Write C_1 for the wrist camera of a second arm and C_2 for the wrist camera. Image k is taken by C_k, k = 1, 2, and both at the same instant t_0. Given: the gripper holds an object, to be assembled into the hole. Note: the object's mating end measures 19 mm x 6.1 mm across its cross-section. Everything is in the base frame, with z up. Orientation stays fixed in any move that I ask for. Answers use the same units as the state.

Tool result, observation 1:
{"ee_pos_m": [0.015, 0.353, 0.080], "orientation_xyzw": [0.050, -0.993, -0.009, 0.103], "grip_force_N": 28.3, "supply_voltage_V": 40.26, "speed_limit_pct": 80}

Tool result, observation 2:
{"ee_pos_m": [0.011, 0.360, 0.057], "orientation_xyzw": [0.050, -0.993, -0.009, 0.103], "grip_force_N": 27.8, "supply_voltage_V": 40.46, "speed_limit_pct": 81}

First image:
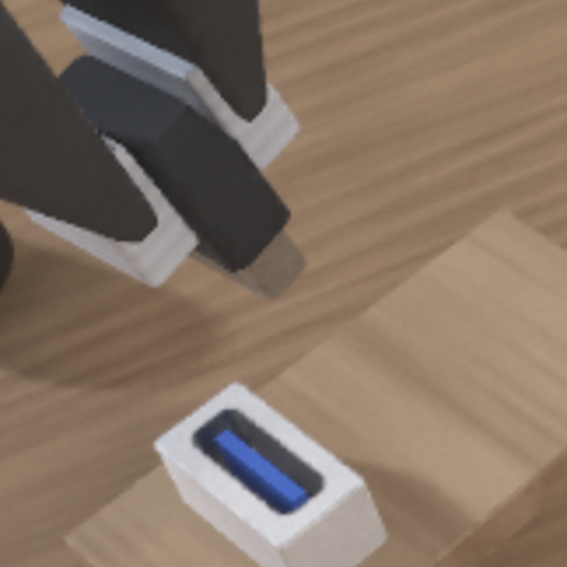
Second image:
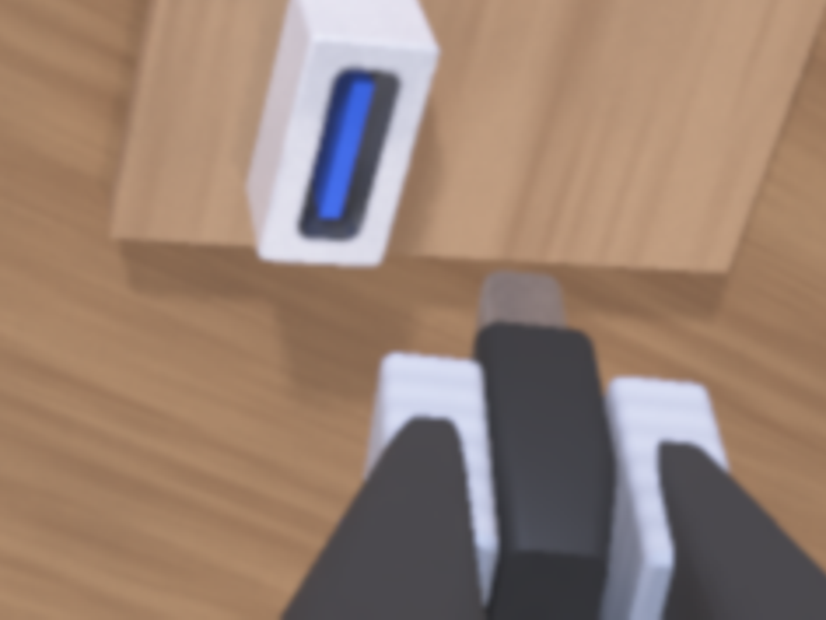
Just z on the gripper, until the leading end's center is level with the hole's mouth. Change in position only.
[0.000, 0.000, -0.028]

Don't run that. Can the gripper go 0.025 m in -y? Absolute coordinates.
[0.011, 0.335, 0.057]

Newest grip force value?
27.8 N
